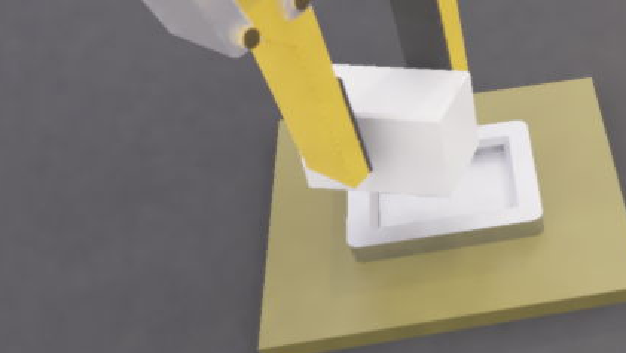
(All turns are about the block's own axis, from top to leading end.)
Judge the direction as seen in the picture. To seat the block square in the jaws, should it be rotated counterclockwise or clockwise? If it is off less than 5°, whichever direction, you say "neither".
clockwise
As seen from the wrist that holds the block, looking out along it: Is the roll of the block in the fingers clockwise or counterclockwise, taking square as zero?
counterclockwise
